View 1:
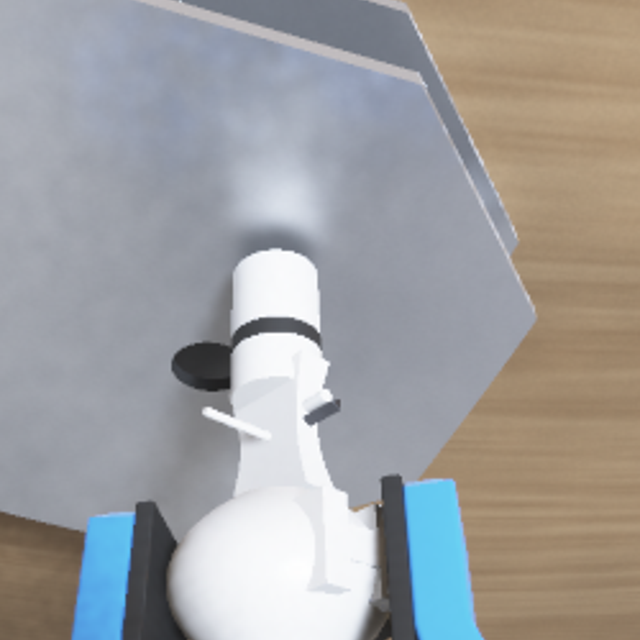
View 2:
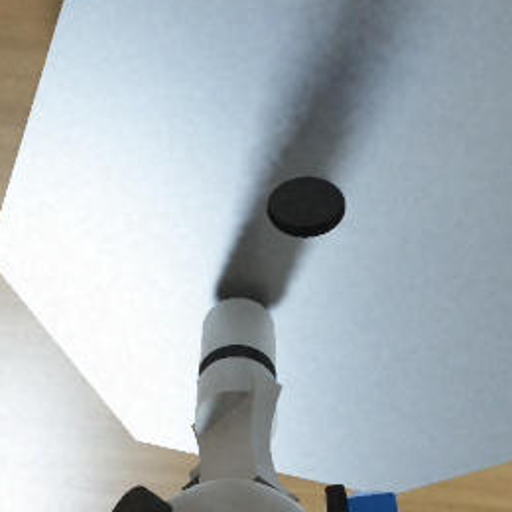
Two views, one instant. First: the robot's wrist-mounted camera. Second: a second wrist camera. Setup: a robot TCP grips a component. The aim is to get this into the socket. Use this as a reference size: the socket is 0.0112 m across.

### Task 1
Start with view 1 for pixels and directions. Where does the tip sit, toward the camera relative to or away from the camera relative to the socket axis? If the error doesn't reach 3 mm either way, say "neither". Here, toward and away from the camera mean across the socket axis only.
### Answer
toward

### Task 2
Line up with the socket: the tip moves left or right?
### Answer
left

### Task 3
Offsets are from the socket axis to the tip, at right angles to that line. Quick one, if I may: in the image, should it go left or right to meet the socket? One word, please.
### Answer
left

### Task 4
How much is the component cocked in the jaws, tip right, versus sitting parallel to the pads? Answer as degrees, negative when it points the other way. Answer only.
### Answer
0

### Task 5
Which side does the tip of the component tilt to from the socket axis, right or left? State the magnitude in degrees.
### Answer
2° left

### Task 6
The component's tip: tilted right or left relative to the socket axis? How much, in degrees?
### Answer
2° left

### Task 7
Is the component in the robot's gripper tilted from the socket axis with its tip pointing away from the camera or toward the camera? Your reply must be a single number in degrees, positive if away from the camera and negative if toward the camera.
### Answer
-8

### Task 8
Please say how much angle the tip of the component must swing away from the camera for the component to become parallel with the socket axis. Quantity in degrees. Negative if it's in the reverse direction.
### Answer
8
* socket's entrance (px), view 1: (209, 367)
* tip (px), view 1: (275, 274)
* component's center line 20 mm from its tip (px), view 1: (277, 407)
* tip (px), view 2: (238, 326)
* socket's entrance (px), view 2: (306, 207)
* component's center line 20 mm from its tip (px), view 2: (235, 429)
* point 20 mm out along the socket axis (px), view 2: (316, 316)
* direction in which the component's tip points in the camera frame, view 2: [0.03, -0.36, 0.93]
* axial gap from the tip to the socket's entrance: 2 mm
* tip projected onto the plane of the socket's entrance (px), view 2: (238, 316)
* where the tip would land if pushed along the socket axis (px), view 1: (275, 264)
